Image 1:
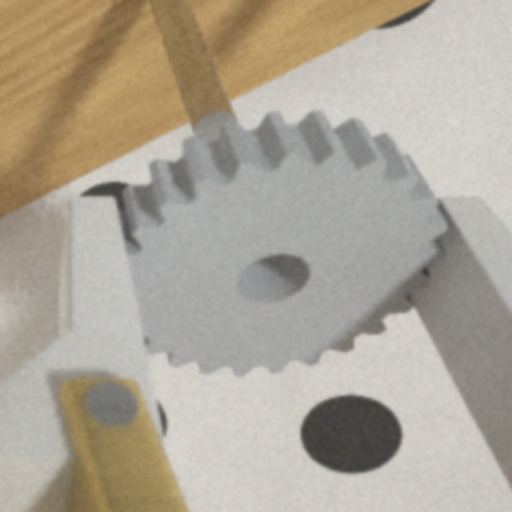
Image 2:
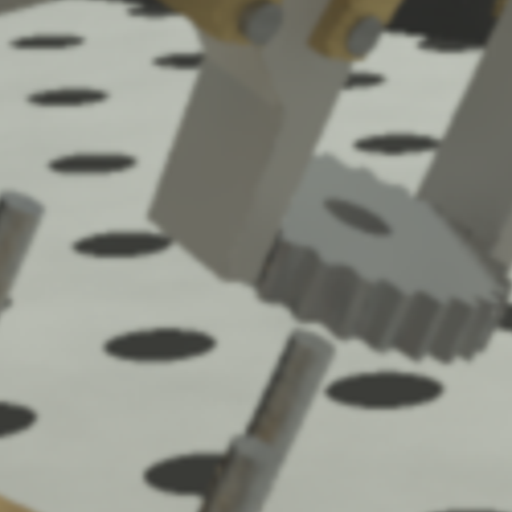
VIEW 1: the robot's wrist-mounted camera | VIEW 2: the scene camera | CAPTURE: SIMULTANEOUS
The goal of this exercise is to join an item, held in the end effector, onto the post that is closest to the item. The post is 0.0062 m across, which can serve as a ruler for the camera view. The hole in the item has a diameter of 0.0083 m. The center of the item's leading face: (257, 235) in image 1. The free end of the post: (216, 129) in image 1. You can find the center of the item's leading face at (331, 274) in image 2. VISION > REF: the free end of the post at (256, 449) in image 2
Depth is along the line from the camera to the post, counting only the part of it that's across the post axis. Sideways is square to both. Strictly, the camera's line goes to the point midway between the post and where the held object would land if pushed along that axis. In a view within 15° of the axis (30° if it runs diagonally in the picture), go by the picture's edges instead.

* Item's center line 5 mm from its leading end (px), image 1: (268, 265)
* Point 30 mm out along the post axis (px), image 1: (274, 285)
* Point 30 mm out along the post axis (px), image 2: (364, 217)
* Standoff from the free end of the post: 22.4 mm
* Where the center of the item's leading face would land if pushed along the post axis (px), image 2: (251, 446)
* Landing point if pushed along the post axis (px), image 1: (215, 125)
